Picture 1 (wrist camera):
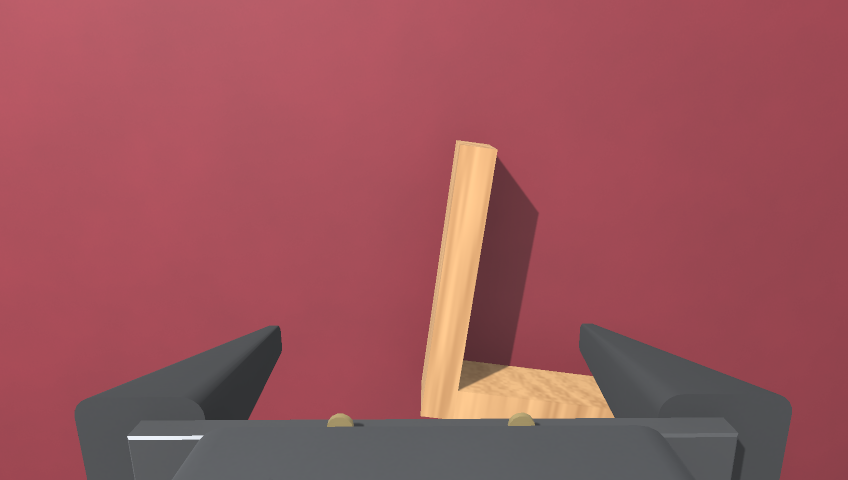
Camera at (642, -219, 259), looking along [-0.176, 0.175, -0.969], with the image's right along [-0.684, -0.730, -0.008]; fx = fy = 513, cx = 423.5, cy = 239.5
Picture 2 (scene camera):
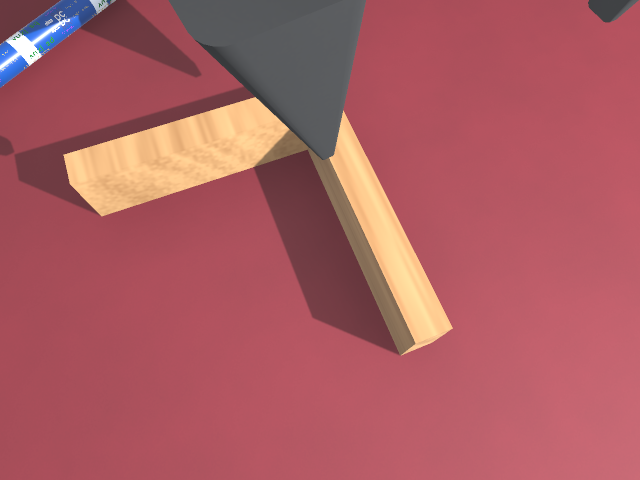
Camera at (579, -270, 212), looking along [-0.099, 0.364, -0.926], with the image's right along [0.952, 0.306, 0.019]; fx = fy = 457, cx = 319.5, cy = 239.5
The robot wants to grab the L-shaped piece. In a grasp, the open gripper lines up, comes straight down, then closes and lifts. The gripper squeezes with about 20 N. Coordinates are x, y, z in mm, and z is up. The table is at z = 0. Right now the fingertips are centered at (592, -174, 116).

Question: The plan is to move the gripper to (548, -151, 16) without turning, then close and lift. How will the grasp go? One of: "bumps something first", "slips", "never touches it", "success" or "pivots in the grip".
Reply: success

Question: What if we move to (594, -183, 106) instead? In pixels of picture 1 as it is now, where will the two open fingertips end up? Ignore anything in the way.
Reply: (304, 304) and (588, 302)
